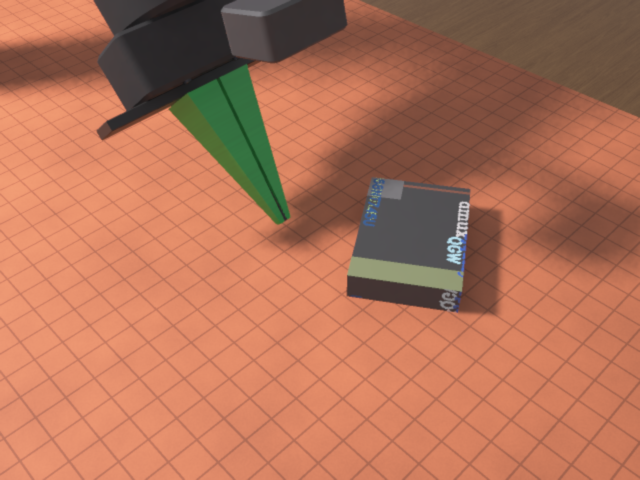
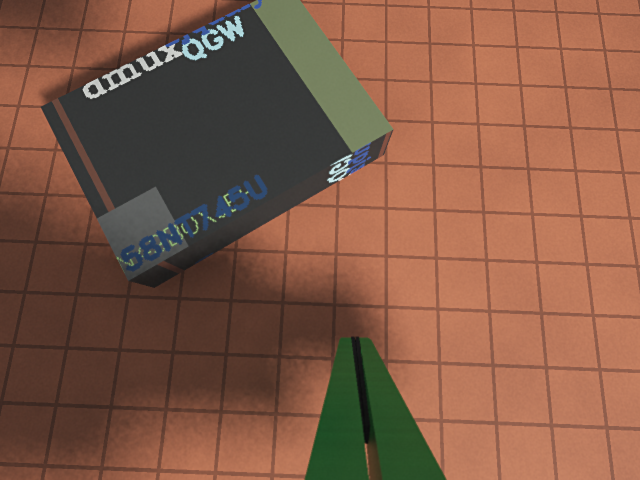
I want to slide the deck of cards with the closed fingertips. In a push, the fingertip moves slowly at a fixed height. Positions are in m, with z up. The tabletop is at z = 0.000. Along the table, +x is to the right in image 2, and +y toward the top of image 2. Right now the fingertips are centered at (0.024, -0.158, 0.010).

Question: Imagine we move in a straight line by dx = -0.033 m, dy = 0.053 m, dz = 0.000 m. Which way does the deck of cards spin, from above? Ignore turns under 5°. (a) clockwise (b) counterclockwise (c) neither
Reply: c

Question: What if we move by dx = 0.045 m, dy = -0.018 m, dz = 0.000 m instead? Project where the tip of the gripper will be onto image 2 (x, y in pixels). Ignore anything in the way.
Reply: (530, 414)

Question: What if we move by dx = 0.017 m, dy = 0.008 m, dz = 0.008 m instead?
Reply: (424, 310)

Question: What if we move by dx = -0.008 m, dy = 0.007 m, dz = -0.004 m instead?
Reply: (322, 317)
